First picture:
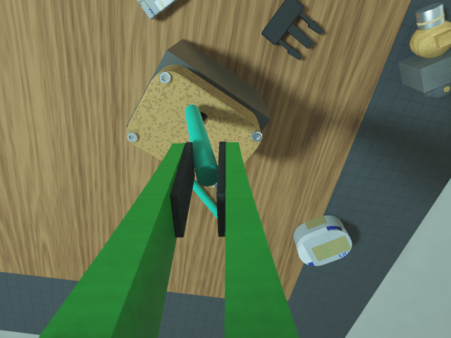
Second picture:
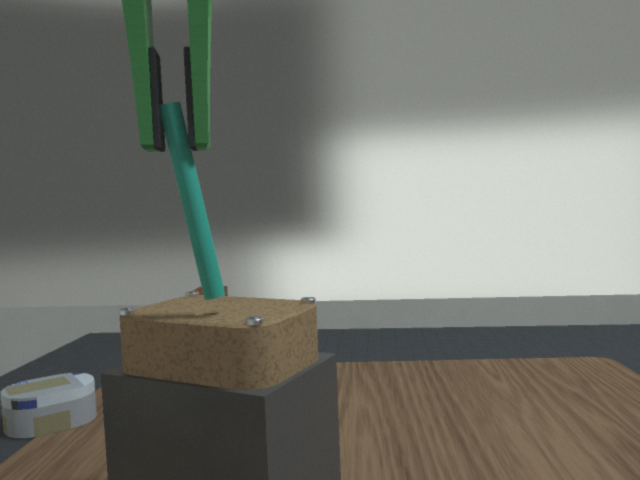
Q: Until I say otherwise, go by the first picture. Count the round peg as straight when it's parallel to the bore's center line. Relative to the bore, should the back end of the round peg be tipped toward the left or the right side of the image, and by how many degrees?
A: Toward the left side, 9 degrees
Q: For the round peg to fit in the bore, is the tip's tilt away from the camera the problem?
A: Yes
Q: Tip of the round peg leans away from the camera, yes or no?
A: Yes
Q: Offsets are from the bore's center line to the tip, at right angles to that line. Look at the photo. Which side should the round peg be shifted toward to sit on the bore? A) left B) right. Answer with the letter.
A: B
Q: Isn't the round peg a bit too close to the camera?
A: Yes
